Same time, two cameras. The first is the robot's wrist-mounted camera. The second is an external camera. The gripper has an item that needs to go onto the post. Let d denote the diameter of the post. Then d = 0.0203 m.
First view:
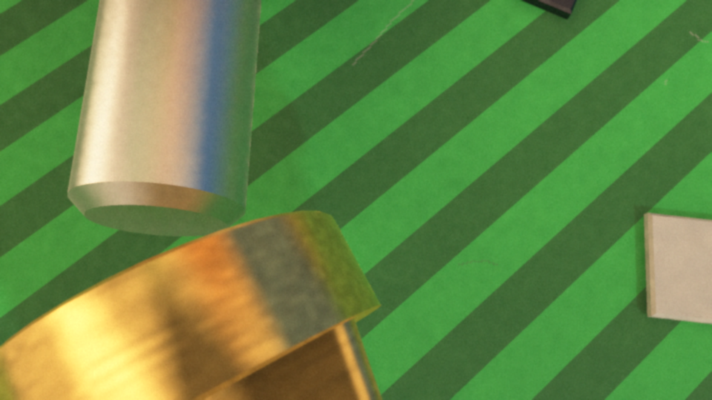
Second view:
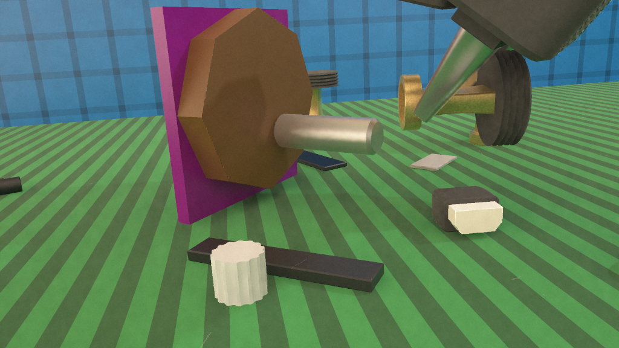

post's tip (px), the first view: (158, 222)
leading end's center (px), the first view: (179, 297)
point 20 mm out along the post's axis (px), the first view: (137, 397)
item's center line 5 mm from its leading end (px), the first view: (203, 351)
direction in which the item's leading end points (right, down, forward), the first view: [-0.47, -0.85, 0.22]
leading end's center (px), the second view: (401, 102)
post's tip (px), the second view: (377, 136)
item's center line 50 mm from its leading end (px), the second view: (496, 98)
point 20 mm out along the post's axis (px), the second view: (412, 139)
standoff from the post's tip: 11 mm
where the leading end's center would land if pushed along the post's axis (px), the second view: (383, 102)
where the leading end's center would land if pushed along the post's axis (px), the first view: (191, 180)

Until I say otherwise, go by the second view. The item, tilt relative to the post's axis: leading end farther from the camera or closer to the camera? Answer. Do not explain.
closer

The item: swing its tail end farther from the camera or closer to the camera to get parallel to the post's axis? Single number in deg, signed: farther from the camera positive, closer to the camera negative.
-29

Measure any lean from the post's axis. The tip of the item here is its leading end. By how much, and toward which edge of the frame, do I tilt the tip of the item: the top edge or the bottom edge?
5° toward the top edge

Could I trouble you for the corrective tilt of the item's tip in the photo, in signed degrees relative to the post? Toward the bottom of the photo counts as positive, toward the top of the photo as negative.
-5°

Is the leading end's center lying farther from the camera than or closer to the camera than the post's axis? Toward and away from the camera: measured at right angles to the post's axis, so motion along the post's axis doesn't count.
farther
